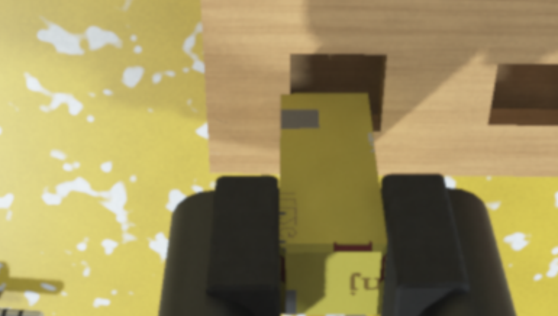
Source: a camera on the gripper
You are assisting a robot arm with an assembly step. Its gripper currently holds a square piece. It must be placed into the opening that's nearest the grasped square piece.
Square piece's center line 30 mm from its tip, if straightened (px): (329, 252)
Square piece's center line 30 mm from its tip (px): (330, 259)
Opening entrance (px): (336, 93)
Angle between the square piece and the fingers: 0°

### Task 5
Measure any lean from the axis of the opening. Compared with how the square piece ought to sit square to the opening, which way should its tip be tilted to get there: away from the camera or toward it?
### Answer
Away from the camera

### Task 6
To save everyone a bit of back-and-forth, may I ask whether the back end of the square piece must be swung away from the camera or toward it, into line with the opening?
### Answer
Toward
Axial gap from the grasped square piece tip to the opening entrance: 1.4 mm

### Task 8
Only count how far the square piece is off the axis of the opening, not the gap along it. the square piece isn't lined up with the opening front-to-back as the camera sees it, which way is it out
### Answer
back, away from the camera

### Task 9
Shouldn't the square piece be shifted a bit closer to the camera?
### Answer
Yes
